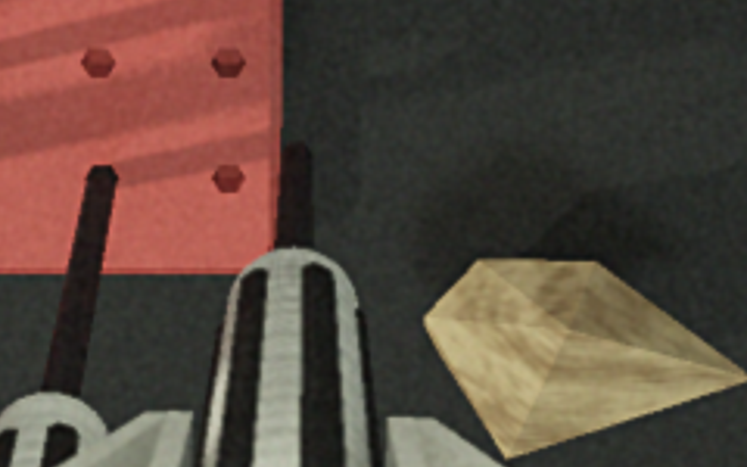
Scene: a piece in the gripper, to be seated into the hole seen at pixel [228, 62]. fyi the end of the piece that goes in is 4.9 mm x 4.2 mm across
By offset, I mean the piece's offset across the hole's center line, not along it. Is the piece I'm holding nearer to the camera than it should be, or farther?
It's farther than it should be.
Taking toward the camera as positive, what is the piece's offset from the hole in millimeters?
-12.2 mm
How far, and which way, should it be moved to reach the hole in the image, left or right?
10.3 mm left
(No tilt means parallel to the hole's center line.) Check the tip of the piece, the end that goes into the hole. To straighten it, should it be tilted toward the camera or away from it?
Toward the camera
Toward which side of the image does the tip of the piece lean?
Right
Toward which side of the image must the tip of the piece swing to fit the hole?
Left
